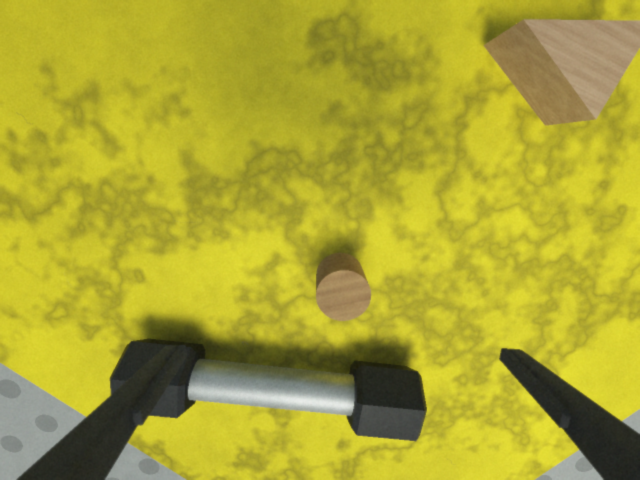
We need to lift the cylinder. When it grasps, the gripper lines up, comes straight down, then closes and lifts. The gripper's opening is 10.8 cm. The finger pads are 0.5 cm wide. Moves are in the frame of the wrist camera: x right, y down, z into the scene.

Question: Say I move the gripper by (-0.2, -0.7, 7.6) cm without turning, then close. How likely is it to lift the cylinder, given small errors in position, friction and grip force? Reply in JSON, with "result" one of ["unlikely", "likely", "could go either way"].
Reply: {"result": "likely"}

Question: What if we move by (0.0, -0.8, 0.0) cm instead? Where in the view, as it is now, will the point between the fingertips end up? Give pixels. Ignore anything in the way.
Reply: (344, 327)

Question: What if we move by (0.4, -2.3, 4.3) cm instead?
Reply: (346, 273)
